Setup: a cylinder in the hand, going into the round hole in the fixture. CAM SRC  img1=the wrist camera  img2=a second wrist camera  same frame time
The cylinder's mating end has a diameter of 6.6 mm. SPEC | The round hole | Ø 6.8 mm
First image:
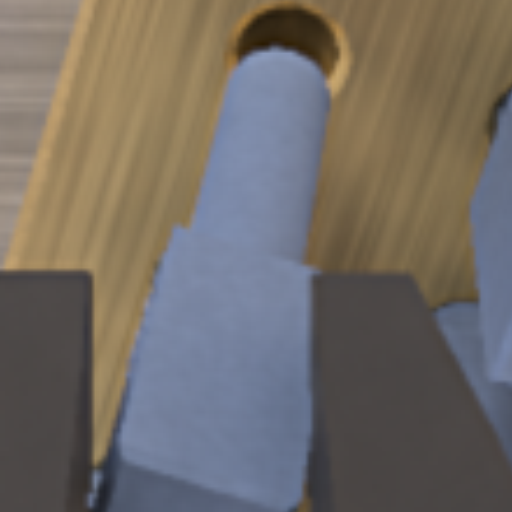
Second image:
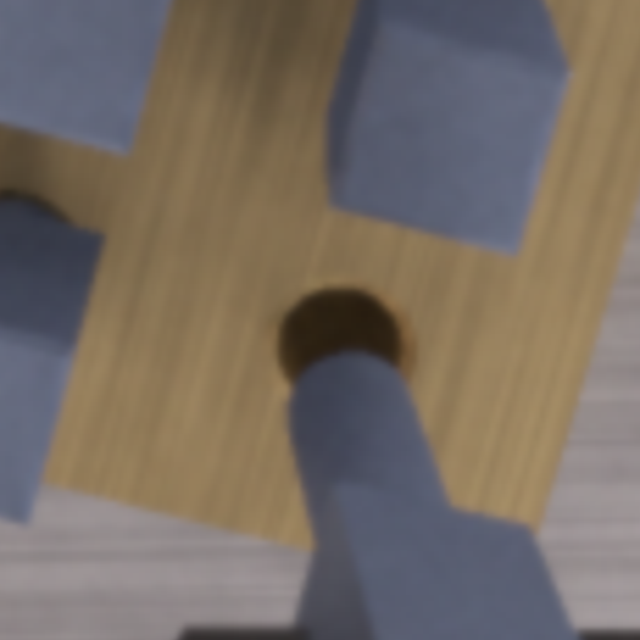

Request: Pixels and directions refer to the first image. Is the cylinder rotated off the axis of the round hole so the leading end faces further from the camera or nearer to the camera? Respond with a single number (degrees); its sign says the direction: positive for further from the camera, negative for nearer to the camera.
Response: 0
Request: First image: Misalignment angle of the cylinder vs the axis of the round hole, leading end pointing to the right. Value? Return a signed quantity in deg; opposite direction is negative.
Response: +5
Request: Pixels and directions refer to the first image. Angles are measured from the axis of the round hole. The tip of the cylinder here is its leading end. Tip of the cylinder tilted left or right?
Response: Right
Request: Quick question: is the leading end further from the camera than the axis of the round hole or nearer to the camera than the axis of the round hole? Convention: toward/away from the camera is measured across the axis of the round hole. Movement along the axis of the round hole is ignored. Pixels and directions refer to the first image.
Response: Nearer
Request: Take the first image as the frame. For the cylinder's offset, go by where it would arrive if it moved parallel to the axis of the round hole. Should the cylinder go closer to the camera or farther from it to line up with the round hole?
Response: Farther
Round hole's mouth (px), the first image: (287,57)
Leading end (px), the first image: (278,96)
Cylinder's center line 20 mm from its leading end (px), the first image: (241,269)
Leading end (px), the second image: (350,415)
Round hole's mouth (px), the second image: (339,351)
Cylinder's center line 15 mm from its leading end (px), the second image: (381,518)
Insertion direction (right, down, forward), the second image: [-0.03, -0.18, 0.98]
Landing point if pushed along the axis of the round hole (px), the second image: (349,371)
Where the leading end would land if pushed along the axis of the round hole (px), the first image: (279,42)
